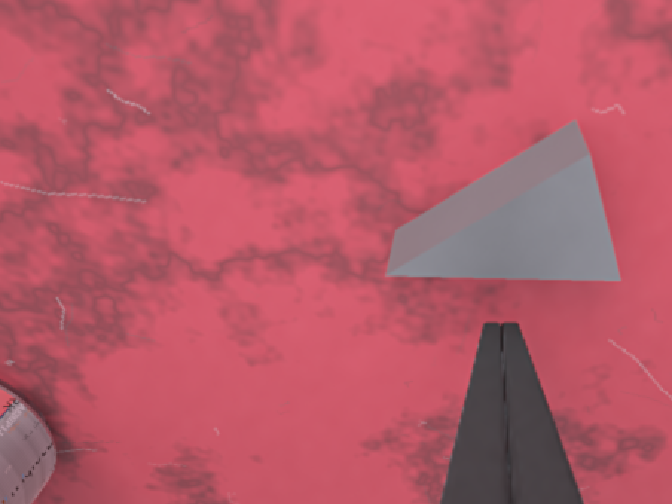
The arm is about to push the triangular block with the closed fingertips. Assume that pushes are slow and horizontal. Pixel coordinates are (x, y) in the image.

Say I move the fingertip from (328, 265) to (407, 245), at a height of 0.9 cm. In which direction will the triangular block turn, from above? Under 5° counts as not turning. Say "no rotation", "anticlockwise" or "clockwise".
no rotation
